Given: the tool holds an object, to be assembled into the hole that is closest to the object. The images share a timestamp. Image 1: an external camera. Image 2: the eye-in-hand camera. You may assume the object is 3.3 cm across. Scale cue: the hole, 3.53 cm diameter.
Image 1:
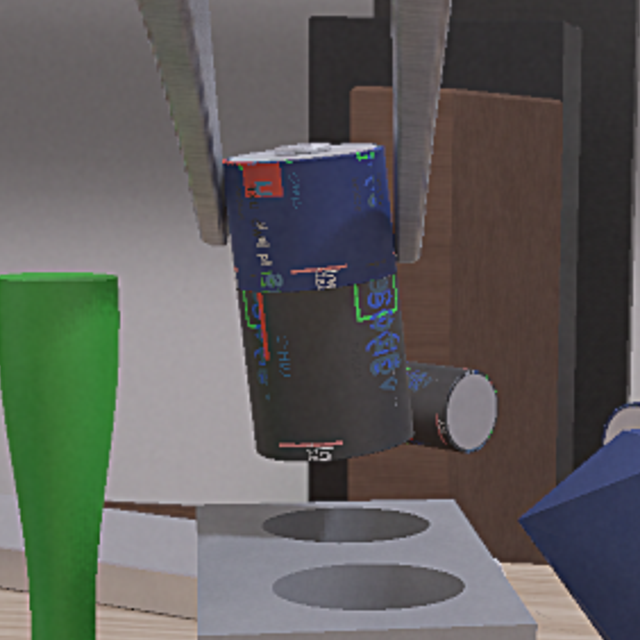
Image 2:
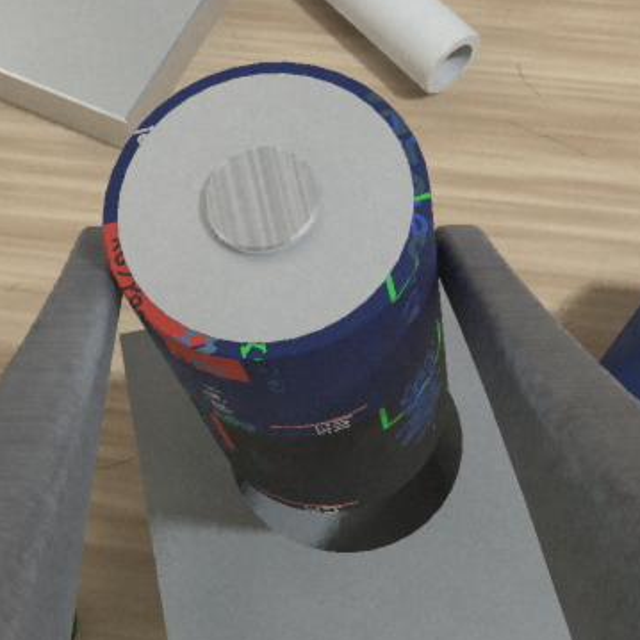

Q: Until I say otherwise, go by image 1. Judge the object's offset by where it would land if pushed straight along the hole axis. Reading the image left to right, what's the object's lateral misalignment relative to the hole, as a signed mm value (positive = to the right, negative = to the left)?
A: -2 mm
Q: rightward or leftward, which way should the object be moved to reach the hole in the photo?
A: rightward
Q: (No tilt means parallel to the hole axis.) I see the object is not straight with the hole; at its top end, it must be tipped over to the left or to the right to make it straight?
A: It must be tipped to the right.
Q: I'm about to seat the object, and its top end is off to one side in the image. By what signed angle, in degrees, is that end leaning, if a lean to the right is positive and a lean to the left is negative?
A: -6°
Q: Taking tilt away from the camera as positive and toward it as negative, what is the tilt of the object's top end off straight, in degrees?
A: -3°
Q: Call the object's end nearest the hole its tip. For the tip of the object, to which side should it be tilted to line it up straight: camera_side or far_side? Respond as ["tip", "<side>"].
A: ["tip", "camera_side"]
